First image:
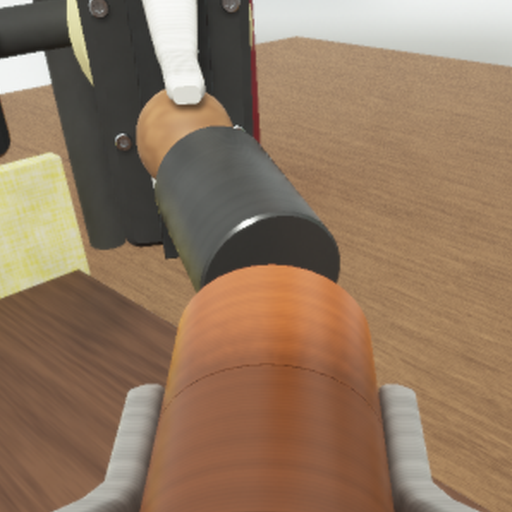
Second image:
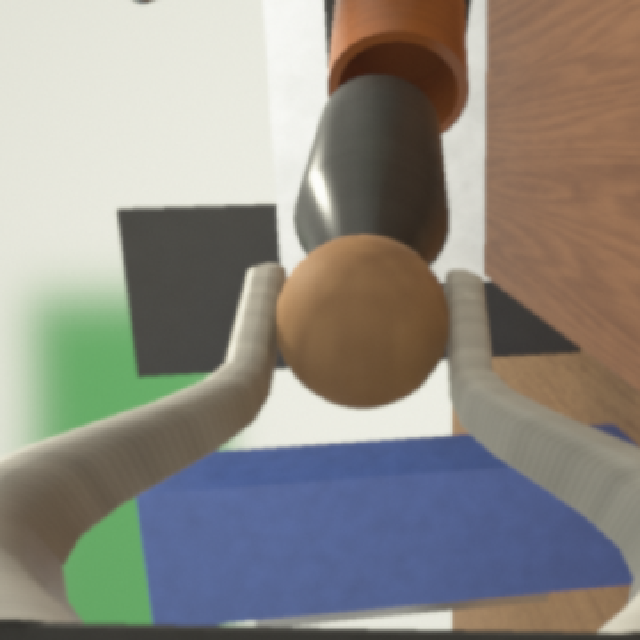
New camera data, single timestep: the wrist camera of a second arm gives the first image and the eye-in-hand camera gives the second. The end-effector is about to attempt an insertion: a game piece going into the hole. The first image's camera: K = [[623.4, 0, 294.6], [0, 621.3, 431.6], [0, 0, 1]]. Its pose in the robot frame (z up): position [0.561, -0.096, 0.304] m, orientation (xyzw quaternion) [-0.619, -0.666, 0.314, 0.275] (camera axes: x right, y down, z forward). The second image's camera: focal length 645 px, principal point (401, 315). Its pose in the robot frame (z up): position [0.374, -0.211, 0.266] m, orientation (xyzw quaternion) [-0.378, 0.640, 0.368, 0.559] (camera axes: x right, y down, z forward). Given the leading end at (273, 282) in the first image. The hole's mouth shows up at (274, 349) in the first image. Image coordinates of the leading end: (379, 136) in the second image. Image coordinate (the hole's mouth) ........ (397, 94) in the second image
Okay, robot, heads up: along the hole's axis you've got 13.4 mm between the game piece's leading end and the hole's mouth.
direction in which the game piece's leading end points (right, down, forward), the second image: [0.01, -0.62, 0.79]
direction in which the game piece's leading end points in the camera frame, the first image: [0.35, 0.69, -0.63]
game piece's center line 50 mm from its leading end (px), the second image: (367, 275)
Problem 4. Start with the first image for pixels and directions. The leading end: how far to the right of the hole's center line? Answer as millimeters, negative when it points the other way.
-1
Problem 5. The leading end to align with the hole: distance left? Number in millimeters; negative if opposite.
-1
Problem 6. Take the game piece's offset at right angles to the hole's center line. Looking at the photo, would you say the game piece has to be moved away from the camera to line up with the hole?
Yes
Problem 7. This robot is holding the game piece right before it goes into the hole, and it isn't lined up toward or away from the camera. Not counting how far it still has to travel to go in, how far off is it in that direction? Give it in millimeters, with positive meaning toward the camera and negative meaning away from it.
+3 mm
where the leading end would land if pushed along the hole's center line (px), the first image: (271, 331)
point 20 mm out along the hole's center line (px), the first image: (276, 278)
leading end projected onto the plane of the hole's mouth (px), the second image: (381, 92)
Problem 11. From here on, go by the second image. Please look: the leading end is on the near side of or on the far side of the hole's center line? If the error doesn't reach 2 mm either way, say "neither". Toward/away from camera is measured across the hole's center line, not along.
neither
